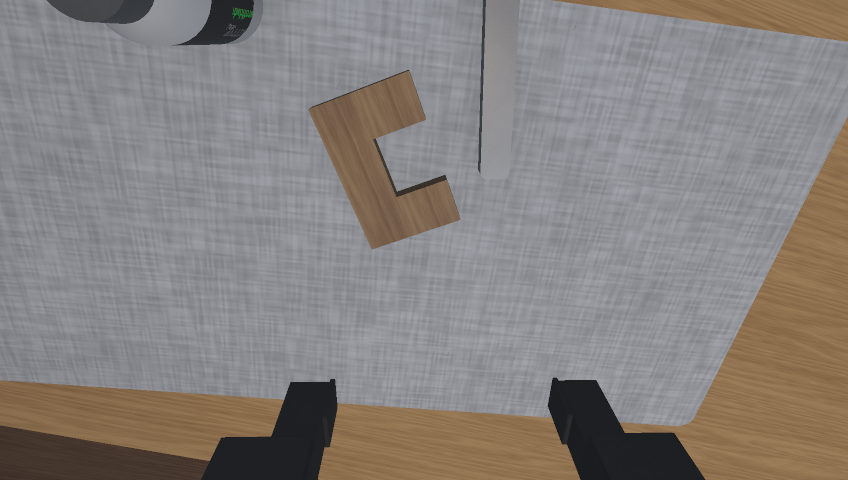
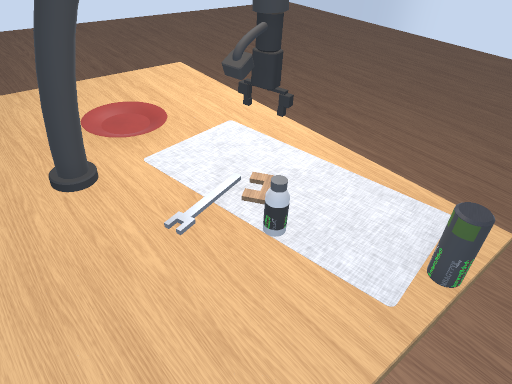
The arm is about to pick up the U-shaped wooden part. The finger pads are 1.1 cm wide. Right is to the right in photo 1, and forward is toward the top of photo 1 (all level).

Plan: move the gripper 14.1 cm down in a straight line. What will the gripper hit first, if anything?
Nothing
